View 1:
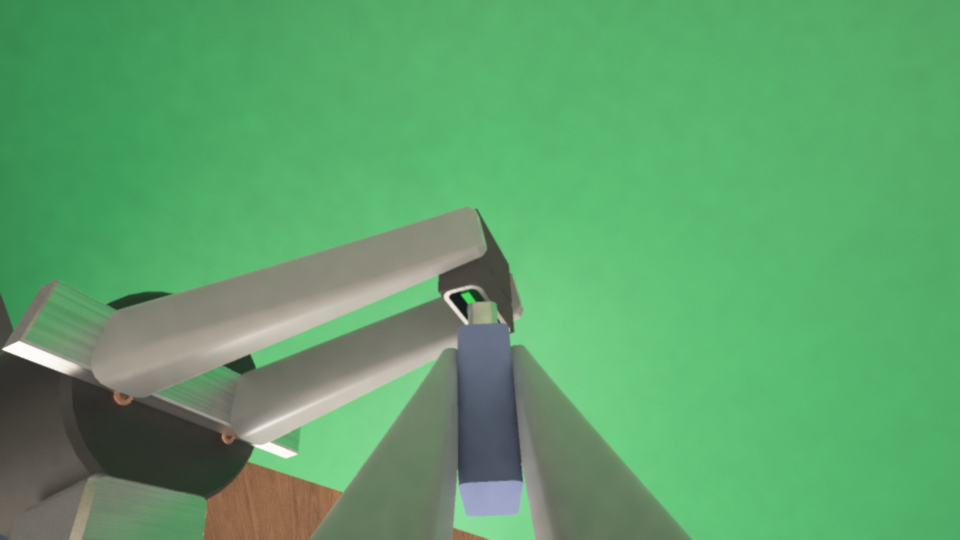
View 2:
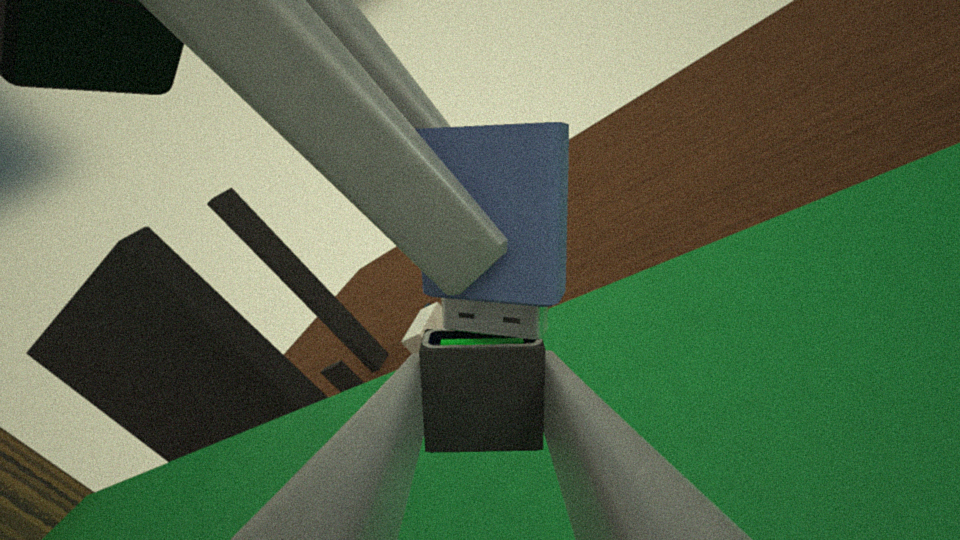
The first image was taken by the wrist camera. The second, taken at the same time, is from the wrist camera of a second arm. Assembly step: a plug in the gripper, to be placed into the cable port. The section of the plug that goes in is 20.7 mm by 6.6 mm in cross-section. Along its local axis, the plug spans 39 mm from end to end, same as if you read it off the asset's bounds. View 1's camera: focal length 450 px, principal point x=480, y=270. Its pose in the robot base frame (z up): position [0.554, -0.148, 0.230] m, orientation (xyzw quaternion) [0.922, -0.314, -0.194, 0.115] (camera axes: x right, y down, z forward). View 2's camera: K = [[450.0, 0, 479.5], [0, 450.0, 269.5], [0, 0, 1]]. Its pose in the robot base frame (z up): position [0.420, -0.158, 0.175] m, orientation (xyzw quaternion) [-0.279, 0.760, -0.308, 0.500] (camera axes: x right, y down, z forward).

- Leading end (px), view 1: x=483, y=325
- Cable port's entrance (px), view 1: x=478, y=314
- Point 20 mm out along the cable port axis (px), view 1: x=480, y=394
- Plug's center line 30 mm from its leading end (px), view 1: x=489, y=453
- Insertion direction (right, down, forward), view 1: [-0.02, -0.78, 0.62]
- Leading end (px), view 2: x=494, y=328
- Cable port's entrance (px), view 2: x=481, y=337
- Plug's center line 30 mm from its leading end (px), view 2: x=491, y=175
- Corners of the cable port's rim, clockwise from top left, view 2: x=430, y=330, x=532, y=328, x=537, y=343, x=426, y=345
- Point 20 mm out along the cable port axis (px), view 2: x=480, y=239
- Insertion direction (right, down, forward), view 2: [0.02, 0.96, 0.27]
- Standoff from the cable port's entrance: 1.8 mm
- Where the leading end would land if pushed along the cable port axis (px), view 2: x=494, y=336
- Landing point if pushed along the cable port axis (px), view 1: x=482, y=319
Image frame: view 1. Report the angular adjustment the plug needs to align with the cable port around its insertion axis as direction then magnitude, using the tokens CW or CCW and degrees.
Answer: CCW 20
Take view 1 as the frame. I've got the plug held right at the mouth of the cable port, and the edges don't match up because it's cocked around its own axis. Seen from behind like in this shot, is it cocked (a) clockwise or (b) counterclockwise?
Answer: a
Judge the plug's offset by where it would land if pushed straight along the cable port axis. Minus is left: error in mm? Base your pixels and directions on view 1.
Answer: 0.9 mm
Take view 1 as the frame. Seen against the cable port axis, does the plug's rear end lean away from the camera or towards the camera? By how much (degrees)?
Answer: Towards, 1°
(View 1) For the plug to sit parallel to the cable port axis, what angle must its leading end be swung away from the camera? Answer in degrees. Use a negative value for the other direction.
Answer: -1
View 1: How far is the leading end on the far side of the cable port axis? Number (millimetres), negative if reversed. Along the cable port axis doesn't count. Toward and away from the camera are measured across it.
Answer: 2.3
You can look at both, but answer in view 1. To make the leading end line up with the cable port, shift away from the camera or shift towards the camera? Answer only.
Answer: Towards
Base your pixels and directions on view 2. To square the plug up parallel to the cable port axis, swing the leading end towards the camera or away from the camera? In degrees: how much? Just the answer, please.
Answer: Away, 1°
